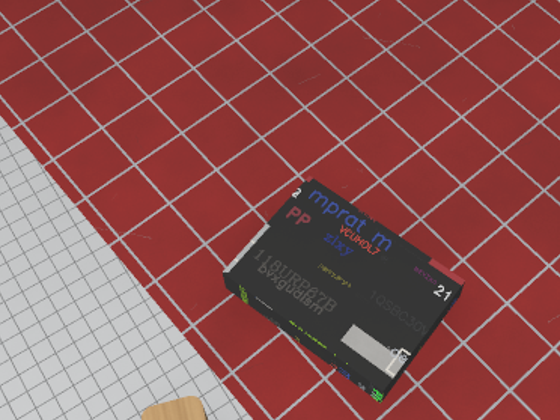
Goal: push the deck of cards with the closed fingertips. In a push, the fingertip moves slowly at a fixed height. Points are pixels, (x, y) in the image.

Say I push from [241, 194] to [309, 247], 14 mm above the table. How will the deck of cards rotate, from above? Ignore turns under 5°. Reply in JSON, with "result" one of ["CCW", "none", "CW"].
{"result": "none"}
